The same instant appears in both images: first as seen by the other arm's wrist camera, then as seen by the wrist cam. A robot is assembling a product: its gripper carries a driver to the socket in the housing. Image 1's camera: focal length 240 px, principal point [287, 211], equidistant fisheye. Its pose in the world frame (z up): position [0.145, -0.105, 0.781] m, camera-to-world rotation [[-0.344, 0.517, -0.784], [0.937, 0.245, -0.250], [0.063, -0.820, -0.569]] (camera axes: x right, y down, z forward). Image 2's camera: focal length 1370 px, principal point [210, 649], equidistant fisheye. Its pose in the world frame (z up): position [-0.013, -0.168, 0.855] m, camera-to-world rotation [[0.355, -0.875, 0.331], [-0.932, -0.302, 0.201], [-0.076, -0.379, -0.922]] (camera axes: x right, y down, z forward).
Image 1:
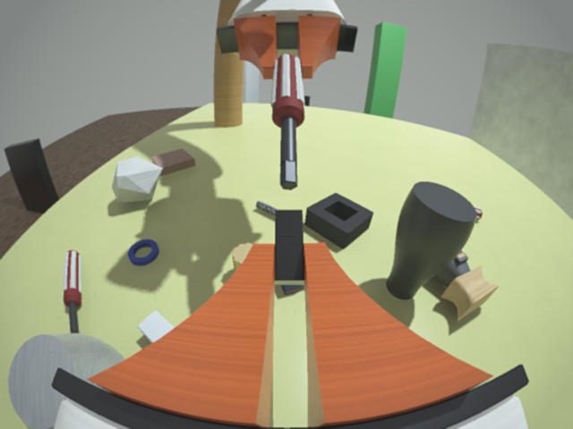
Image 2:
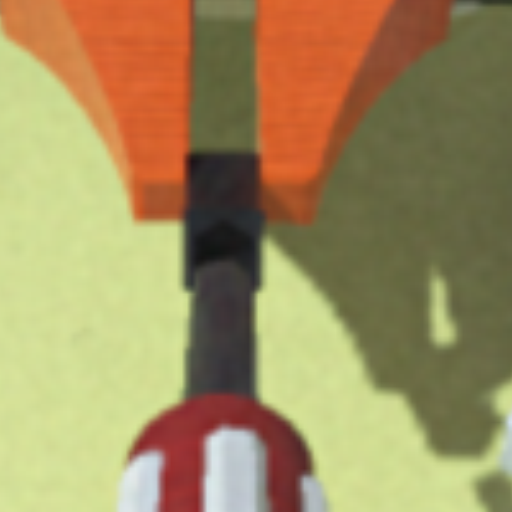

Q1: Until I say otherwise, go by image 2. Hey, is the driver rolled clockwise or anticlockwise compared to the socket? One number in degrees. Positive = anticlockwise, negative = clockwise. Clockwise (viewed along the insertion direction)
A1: -17
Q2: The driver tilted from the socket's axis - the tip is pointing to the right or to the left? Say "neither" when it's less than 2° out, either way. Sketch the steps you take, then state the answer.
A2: Tip at [222, 286]
30 mm back along its center line: [220, 422]
If it were straight, that would be at [221, 412]
The difference has a component of 0.7 px to the left
At about 11.35 px/mm, that's 0.7 / 11.35 = 0.1 mm
Its tail end leans asin(0.1 / 30) = 0° that way
So: neither
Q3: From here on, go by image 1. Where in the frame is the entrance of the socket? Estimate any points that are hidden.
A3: [288, 215]
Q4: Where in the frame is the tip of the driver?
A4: [288, 186]
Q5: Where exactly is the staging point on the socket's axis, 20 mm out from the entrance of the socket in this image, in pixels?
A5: [288, 169]
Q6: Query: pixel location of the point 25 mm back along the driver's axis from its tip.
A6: [288, 138]
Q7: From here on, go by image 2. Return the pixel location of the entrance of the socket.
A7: [223, 250]
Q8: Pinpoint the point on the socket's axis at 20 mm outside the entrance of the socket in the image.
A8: [223, 318]
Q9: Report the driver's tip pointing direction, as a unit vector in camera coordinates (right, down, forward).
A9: [0.01, -0.63, 0.78]
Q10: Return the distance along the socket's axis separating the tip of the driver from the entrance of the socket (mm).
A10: 12.1
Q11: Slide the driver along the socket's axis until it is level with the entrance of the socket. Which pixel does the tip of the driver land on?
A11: [222, 247]
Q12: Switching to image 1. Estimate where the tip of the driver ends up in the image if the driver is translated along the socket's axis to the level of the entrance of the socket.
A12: [289, 215]
